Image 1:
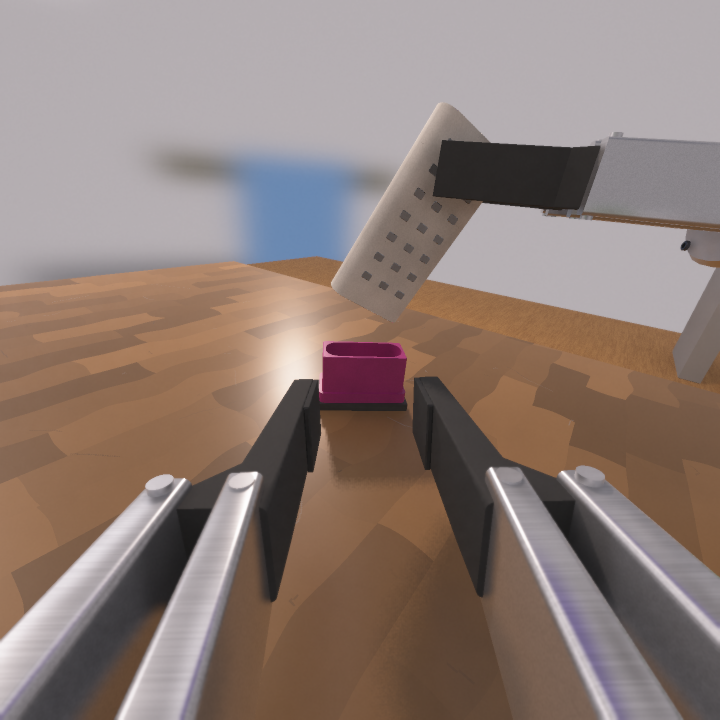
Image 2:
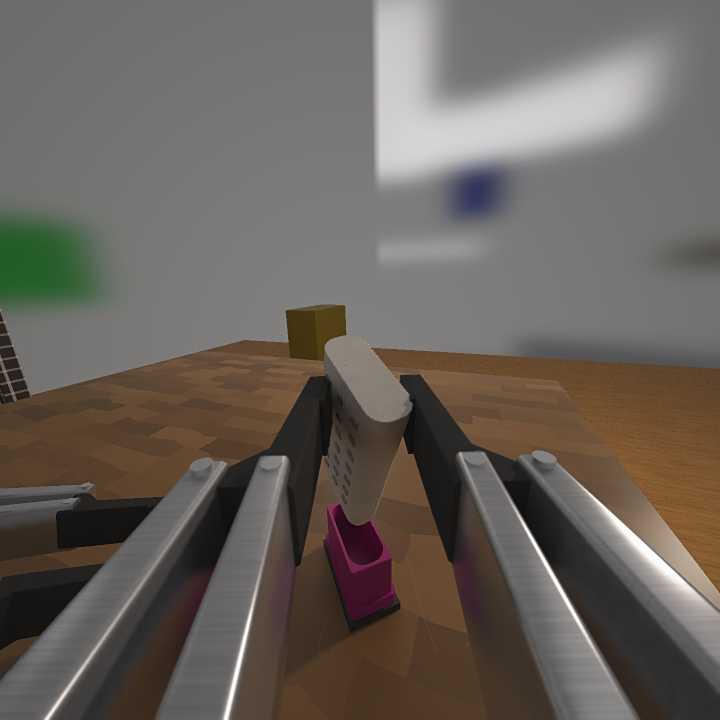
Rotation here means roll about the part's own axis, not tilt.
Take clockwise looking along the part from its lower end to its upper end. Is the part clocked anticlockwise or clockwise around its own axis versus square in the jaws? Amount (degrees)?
Clockwise, 27 degrees
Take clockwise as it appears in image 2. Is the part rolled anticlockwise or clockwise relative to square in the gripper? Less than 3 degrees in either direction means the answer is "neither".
Anticlockwise
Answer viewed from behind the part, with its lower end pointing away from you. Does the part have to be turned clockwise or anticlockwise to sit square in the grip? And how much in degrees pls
Clockwise, 27 degrees
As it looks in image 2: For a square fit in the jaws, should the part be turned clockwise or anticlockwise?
Clockwise
